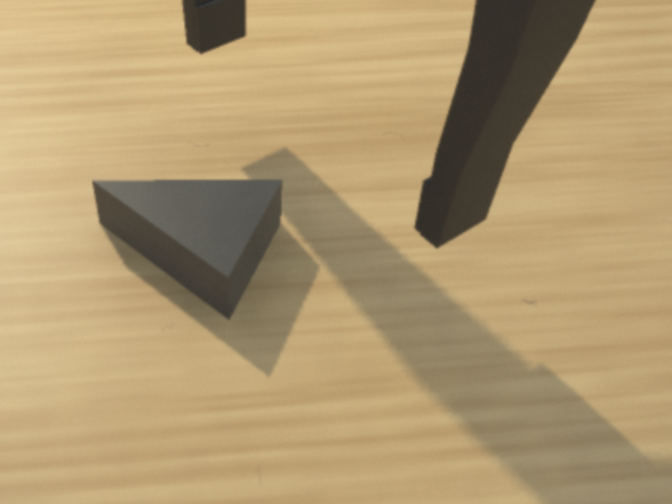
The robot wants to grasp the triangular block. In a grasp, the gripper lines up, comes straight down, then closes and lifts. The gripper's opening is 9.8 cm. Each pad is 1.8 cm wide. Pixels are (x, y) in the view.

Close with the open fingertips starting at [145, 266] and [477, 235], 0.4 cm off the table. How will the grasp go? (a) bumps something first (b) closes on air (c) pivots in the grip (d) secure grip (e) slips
a
